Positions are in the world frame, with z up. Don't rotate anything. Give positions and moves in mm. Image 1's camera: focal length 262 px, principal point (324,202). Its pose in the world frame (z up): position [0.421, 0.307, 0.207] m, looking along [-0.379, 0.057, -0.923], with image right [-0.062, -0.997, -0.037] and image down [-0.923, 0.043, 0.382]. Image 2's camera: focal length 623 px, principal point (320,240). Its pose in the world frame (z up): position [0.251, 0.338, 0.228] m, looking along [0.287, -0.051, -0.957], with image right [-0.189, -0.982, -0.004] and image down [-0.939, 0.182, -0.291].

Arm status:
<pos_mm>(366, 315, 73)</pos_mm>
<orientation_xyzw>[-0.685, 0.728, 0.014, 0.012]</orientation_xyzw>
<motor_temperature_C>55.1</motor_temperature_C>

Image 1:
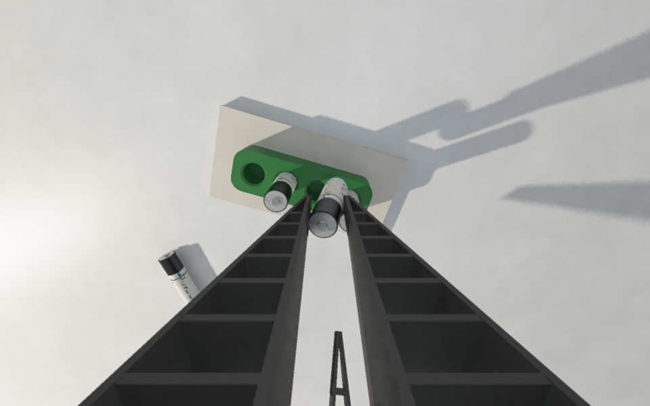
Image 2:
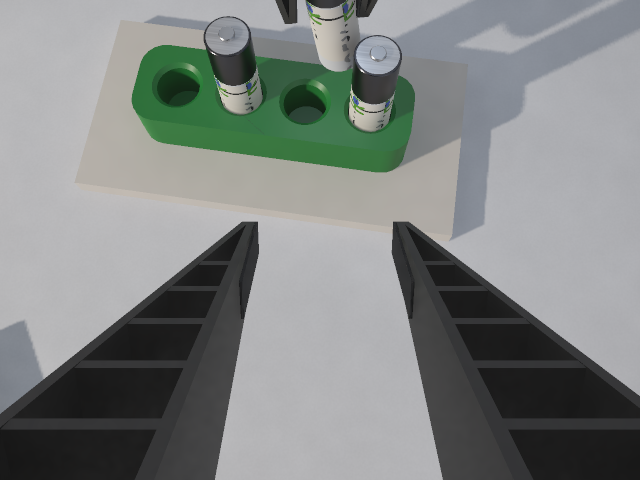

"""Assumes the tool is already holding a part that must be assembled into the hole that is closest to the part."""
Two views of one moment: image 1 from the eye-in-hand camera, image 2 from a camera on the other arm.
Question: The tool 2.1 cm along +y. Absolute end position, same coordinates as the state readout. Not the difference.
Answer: (366, 336, 73)
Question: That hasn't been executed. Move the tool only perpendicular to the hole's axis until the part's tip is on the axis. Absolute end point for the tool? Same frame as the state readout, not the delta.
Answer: (359, 329, 73)
